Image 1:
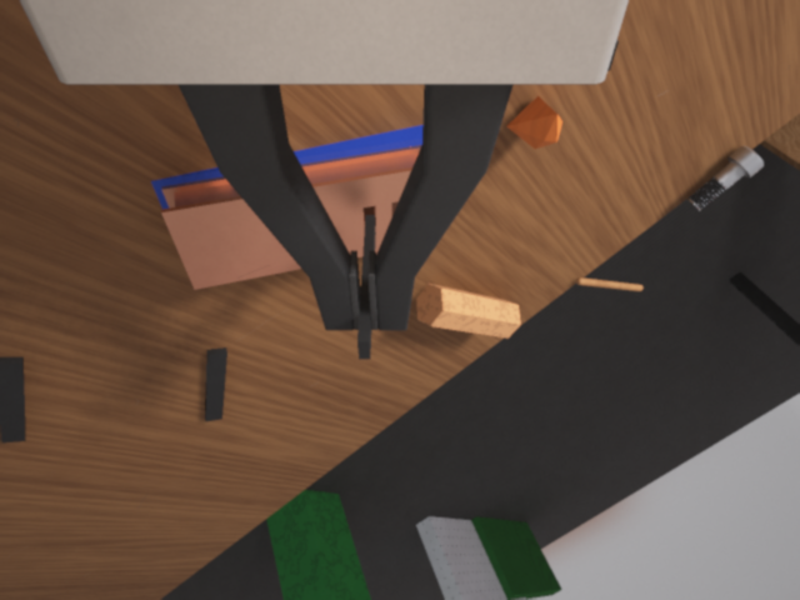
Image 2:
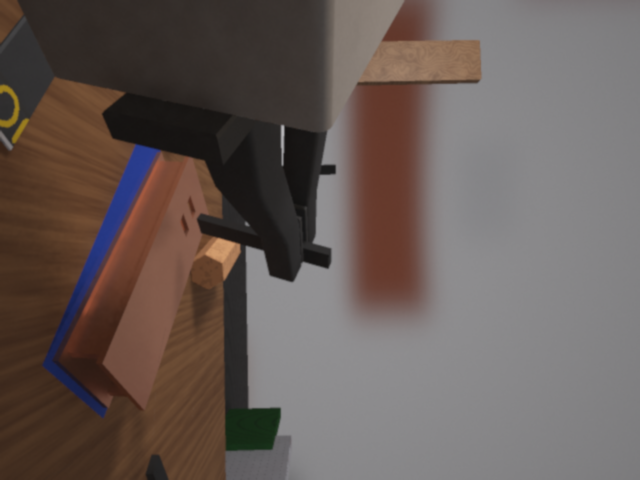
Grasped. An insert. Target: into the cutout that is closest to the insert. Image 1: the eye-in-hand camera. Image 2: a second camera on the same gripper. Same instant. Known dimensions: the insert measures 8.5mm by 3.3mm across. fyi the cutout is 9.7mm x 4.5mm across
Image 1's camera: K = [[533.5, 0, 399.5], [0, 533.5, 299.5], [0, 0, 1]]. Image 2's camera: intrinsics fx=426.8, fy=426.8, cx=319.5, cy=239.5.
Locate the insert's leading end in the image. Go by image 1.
(370, 224)

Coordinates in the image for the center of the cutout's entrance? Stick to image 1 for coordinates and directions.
(369, 217)

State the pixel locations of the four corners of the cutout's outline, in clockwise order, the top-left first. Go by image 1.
(363, 207), (375, 205), (376, 226), (364, 228)

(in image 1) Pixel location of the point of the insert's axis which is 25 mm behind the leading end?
(368, 275)

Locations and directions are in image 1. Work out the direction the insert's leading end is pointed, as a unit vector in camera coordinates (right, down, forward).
[0.00, -0.76, 0.65]

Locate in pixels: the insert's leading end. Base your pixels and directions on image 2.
(200, 223)

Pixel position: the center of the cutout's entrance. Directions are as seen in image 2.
(184, 225)

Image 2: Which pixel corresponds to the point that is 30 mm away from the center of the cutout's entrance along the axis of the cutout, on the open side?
(257, 228)

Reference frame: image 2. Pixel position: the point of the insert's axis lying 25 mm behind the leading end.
(257, 239)

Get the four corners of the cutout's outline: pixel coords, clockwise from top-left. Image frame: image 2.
(183, 213), (189, 229), (186, 237), (180, 221)

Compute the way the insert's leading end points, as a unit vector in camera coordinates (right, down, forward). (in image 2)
[-0.94, -0.25, 0.22]

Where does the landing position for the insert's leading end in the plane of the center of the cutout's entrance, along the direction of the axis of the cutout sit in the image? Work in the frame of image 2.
(181, 222)

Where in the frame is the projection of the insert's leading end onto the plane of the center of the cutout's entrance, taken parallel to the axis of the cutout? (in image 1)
(365, 210)

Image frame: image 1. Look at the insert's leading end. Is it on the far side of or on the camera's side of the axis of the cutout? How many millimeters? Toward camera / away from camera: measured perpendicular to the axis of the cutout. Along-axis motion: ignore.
3.6 mm to the camera's side

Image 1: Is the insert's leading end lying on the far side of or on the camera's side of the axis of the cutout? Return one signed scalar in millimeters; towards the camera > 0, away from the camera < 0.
3.6

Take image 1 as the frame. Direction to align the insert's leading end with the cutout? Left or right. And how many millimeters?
0.6 mm right

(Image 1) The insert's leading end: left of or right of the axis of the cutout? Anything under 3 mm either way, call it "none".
none

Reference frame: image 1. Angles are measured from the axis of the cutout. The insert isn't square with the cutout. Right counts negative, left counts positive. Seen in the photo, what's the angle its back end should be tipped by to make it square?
-15.5°

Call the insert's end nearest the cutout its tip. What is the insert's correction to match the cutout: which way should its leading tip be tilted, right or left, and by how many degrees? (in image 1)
Left, 15.5 degrees

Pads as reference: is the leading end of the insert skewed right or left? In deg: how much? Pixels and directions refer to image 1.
0.0 degrees

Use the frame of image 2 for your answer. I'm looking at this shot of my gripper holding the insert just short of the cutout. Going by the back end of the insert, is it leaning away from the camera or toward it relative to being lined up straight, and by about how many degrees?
Toward the camera, 10.5°

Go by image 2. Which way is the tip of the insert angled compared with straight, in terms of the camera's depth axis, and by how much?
Away from the camera, 10.5°

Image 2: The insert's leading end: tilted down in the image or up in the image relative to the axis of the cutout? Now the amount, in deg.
11.9 degrees up

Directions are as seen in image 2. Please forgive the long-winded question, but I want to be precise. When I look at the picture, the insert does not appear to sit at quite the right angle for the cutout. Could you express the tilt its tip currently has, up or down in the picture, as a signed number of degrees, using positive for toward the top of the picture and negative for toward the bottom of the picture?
+11.9°
